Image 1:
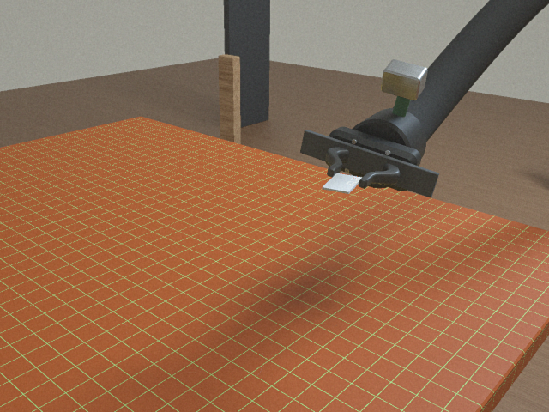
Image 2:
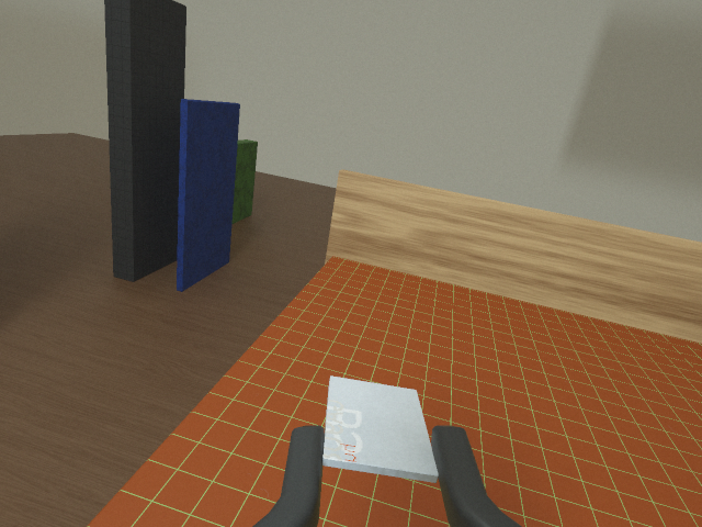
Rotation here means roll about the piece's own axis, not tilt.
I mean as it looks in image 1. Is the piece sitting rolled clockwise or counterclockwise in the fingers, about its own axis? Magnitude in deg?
Counterclockwise, 10°
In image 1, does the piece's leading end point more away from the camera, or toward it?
Toward
